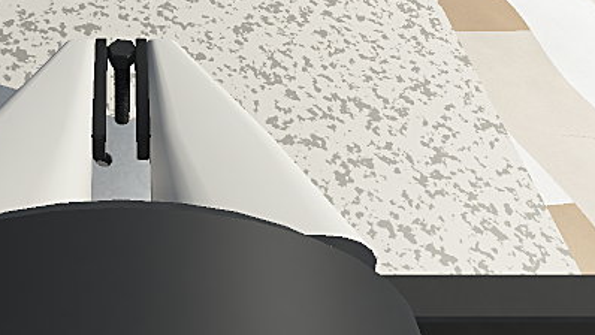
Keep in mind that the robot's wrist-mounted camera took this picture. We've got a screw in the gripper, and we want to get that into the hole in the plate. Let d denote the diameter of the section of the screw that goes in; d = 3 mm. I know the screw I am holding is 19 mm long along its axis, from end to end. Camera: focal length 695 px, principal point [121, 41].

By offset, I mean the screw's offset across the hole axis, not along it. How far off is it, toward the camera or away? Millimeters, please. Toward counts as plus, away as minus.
-1 mm
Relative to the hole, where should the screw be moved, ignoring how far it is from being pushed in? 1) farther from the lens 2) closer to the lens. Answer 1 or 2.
2
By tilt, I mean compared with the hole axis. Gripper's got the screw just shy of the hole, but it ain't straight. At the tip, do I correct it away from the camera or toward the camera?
Toward
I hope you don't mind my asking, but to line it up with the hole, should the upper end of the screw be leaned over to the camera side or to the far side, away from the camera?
Far side
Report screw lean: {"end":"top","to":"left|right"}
{"end":"top","to":"left"}
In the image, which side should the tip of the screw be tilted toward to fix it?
Left
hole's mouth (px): [103, 159]
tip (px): [121, 119]
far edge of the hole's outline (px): [105, 152]
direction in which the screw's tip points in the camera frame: [0.00, 0.74, 0.67]
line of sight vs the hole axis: 40°
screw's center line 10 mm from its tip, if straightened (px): [133, 83]
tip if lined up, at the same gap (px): [114, 123]
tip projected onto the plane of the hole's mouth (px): [110, 155]
